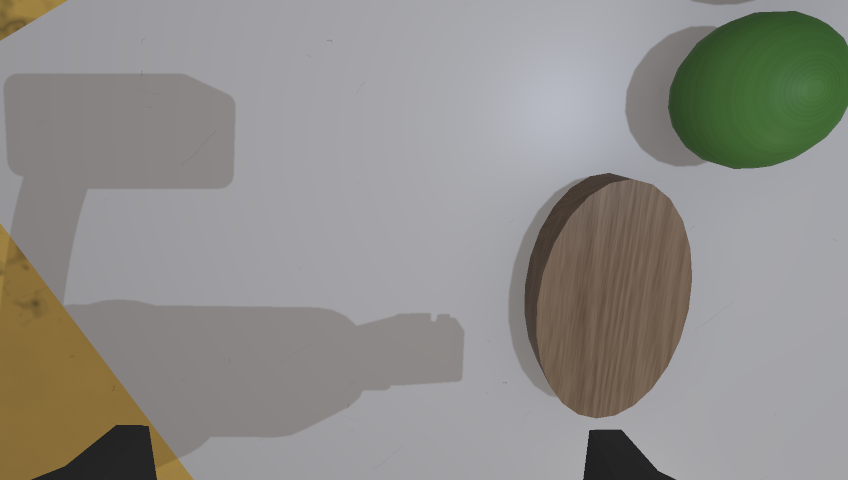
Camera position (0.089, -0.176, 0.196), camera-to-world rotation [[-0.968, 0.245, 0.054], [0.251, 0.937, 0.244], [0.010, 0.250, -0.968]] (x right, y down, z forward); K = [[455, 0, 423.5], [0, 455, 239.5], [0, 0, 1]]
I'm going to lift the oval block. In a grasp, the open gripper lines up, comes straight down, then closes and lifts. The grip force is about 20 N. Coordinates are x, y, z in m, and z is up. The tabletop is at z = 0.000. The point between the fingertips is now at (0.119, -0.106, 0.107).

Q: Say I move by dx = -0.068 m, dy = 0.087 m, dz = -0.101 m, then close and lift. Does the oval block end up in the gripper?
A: No
